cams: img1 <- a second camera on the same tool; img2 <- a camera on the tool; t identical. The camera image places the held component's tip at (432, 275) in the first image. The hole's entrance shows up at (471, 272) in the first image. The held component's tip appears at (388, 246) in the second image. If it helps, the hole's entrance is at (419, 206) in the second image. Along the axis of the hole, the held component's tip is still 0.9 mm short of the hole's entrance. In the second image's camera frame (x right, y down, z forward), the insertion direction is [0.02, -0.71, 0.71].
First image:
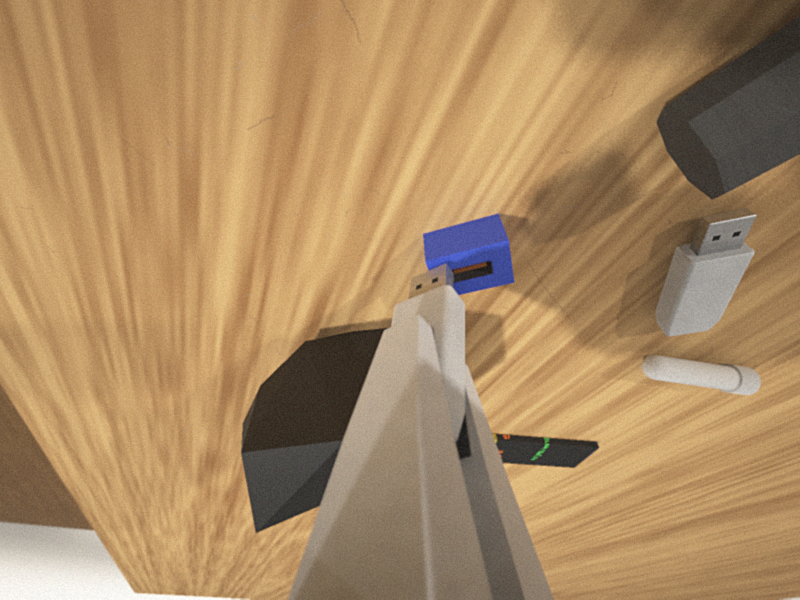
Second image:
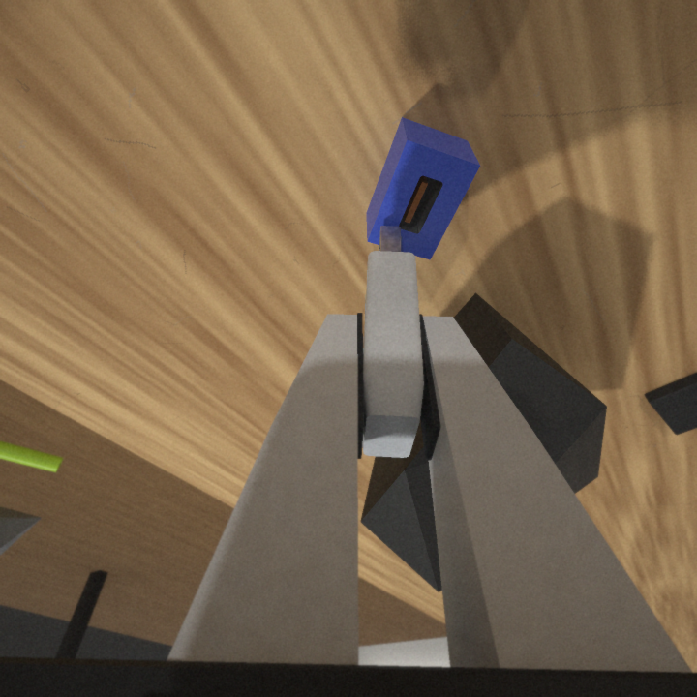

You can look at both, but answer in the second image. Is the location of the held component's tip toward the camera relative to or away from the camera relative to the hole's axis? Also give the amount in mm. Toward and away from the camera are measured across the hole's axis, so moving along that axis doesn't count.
Away, 8.0 mm
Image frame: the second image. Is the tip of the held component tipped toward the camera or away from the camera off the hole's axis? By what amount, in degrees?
Toward, 7 deg
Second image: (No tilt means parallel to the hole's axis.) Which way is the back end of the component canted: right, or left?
It's canted left.
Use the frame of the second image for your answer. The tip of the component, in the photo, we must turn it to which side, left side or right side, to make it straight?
left
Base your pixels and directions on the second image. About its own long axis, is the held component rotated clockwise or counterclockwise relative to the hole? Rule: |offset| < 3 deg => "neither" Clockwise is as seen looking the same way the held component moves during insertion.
Counterclockwise
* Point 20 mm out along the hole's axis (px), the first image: (482, 321)
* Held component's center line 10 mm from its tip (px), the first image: (429, 299)
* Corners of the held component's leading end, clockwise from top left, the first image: (411, 277), (446, 262), (453, 273), (419, 287)
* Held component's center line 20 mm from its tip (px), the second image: (388, 309)
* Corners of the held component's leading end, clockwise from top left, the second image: (380, 224), (400, 225), (395, 266), (377, 266)
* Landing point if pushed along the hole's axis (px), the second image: (388, 244)
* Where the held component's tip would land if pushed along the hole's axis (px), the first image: (432, 273)
